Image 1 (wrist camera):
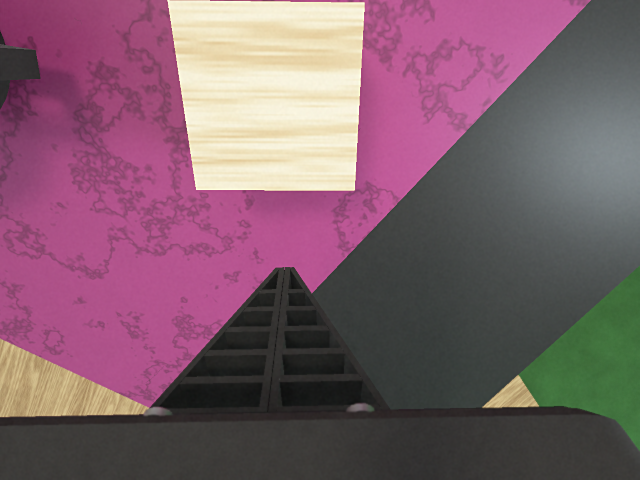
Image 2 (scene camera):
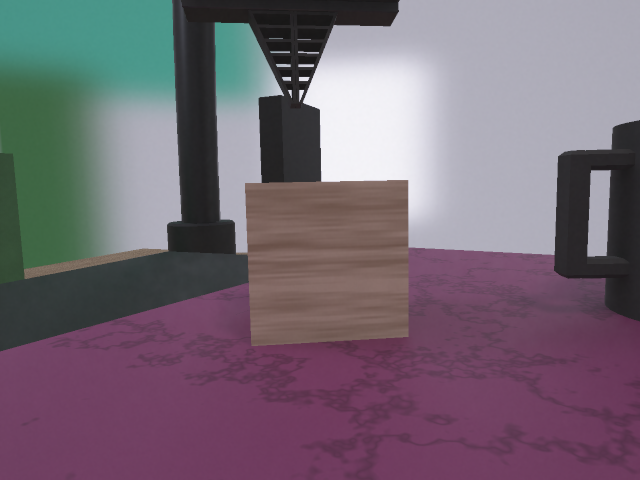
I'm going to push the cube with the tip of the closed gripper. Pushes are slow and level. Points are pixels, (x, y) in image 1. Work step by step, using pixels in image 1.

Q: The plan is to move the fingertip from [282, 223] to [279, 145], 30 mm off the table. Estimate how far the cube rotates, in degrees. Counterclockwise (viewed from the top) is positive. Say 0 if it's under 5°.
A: Center of mass: [279, 98]
Looking along the push, its line passes 1 mm left of the center of mass.
That leaves almost no lever to turn it.
Answer: 0
